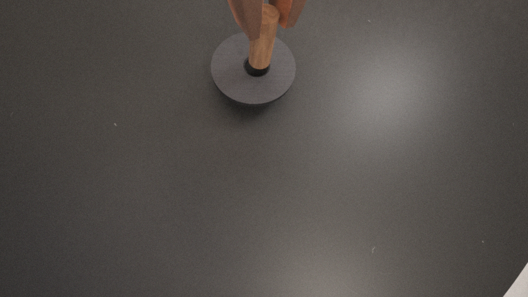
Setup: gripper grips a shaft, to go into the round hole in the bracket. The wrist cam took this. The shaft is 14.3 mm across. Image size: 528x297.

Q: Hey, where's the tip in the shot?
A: [259, 59]

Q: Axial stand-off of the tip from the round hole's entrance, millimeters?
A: 6 mm

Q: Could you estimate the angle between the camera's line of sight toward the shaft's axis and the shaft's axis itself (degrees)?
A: 32

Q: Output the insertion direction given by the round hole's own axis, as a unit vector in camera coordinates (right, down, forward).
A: [-0.08, 0.21, 0.97]

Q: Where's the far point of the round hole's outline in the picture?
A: [258, 55]

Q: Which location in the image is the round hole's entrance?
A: [256, 65]

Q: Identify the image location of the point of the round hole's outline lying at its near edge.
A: [255, 75]

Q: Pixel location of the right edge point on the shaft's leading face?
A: [270, 61]

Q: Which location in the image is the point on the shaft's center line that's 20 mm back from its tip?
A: [261, 42]

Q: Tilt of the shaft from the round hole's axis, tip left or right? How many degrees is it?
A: 0°

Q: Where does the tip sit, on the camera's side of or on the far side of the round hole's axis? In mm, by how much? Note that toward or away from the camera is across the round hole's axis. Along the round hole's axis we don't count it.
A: 1 mm to the far side

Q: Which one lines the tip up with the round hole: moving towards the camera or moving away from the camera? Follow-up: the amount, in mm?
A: 1 mm towards

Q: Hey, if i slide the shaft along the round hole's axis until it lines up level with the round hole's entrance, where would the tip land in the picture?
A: [258, 64]

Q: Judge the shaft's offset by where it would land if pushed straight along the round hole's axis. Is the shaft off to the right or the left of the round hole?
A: It's off to the right.

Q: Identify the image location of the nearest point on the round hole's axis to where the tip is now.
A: [257, 60]
